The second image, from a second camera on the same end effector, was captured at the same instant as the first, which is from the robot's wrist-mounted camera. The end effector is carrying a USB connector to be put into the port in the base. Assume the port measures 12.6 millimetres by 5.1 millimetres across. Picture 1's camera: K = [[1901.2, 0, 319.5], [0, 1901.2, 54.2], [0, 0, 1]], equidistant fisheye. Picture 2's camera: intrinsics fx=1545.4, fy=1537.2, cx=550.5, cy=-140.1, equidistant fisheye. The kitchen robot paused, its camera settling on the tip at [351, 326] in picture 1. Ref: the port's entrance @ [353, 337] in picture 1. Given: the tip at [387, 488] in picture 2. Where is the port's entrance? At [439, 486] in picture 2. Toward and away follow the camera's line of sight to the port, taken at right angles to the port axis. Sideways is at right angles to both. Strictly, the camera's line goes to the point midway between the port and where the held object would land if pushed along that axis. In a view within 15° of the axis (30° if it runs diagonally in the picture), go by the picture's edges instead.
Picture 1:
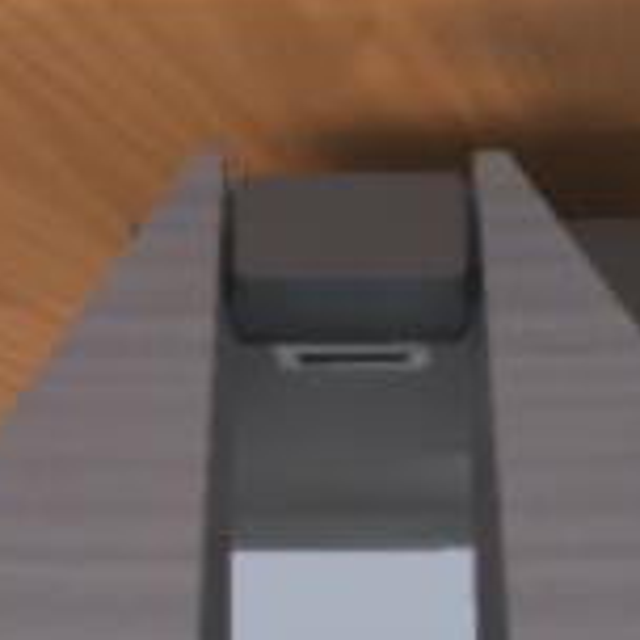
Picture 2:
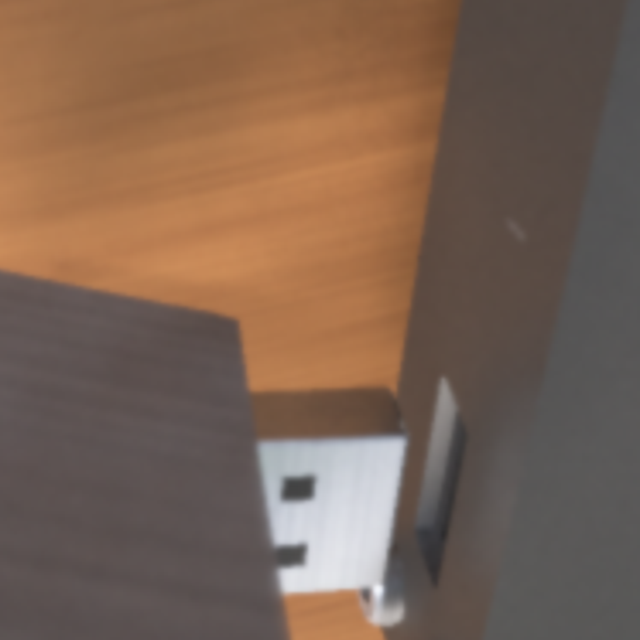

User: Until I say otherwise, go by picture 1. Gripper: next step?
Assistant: It's lined up and straight, so push it straight in.
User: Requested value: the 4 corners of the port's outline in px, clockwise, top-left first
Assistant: [276, 307], [430, 305], [431, 367], [276, 368]
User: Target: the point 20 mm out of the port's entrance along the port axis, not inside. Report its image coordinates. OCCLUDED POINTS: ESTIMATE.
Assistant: [353, 279]
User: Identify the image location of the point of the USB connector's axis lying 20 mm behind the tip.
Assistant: [350, 266]
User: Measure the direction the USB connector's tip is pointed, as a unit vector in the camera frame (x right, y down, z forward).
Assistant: [0.02, 0.35, 0.94]
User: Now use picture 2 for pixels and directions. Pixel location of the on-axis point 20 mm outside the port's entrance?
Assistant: [77, 502]
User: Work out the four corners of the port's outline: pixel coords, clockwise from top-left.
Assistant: [442, 373], [468, 434], [436, 593], [413, 531]
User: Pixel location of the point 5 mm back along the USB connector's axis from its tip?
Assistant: [299, 493]
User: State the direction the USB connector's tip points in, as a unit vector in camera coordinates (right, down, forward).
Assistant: [0.93, 0.05, 0.35]
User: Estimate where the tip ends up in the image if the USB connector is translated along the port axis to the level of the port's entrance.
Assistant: [437, 485]
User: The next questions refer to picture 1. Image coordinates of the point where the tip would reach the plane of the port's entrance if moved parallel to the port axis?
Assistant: [351, 334]
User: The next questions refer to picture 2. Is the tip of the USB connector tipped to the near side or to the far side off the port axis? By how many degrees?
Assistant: 0.1° to the near side
